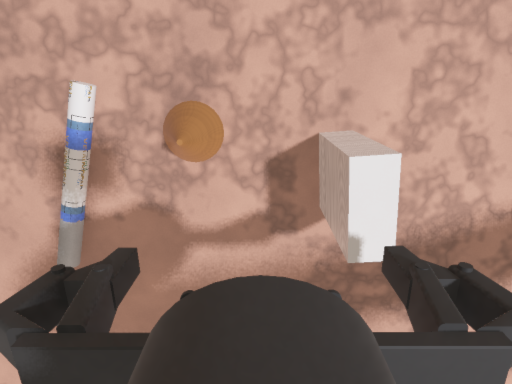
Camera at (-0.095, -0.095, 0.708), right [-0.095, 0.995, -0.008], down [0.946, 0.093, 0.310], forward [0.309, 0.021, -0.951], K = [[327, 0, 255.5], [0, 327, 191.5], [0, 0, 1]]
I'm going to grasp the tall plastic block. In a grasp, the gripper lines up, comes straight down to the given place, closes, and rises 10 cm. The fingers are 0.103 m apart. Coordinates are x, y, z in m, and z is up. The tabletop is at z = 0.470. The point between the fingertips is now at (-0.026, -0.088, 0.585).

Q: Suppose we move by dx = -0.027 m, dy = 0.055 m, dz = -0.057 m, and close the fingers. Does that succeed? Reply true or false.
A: true
